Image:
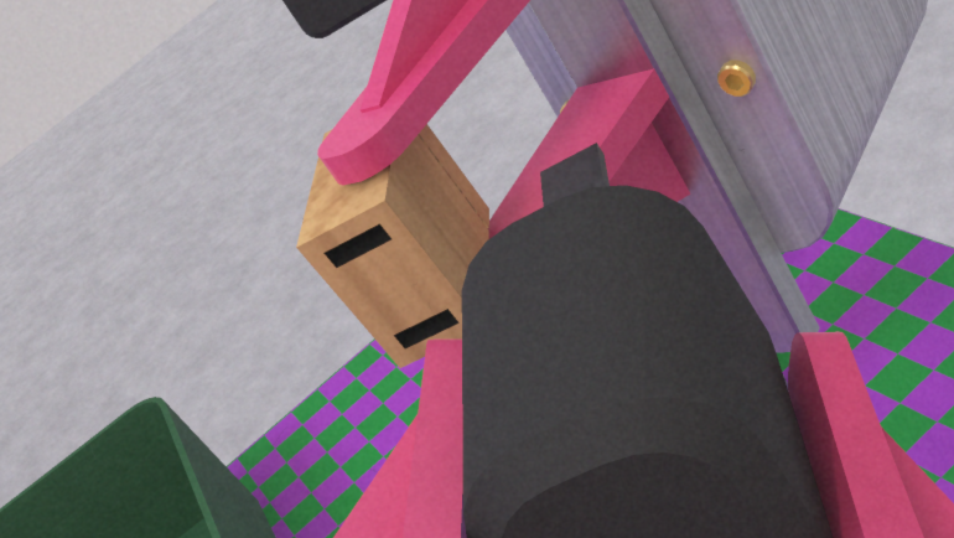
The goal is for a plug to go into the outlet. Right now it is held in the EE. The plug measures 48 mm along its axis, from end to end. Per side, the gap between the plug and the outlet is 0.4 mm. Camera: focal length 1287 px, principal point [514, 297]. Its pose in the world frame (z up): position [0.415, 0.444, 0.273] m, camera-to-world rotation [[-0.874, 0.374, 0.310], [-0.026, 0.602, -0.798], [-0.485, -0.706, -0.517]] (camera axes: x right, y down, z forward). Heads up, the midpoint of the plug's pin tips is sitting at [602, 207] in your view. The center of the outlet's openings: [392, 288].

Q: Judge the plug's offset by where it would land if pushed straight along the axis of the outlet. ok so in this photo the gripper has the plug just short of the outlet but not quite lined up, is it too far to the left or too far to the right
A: too far to the right

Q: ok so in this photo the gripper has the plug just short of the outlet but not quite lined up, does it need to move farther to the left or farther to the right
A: farther to the left

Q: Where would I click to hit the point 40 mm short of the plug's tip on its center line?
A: [650, 500]

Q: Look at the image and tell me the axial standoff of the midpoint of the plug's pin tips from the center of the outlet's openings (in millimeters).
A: 0.4 mm

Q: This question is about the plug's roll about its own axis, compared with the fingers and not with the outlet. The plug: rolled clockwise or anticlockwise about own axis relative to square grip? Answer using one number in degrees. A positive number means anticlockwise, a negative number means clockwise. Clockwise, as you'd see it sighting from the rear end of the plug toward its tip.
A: 30

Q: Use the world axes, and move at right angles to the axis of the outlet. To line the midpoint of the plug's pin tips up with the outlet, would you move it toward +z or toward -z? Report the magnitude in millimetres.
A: +z, 1.2 mm

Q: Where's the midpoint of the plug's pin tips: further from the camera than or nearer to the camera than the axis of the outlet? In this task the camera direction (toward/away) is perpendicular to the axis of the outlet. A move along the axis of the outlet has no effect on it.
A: nearer

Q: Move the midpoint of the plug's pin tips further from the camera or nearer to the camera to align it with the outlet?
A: further

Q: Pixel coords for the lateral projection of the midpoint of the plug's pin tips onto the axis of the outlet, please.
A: [392, 291]

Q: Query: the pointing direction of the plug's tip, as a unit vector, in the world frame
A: [0.05, -1.00, 0.04]

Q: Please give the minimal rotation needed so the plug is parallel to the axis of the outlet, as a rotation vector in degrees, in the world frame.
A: [2, 0, -2]

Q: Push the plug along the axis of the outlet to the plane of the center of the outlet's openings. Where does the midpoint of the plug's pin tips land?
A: [602, 204]

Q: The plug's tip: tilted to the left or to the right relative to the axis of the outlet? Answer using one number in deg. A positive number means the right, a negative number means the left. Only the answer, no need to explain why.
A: -2

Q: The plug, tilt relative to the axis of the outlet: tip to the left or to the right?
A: left

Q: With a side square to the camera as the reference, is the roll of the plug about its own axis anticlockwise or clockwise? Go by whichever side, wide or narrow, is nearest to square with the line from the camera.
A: anticlockwise
